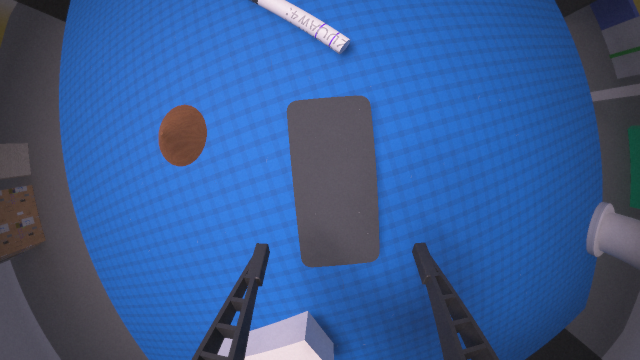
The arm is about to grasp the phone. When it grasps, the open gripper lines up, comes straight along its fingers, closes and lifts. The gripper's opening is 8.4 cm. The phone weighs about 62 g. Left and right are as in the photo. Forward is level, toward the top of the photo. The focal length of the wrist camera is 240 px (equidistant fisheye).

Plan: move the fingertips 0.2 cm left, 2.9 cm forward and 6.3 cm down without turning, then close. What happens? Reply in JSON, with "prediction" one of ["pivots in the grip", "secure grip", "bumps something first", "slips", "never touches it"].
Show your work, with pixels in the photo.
Open fingertips: [282, 184] and [386, 185]
Their height above the table: 0.7 cm
Way in: clear.
The fingers overlap it by 0.3 cm from their tips.
Width at the pads: 6.7 cm
Once gripped, the pads press on it about 10° from head-on.
Weight: about 62 g
Center of mass: [335, 184]
The pads can hold that.
Answer: {"prediction": "secure grip"}
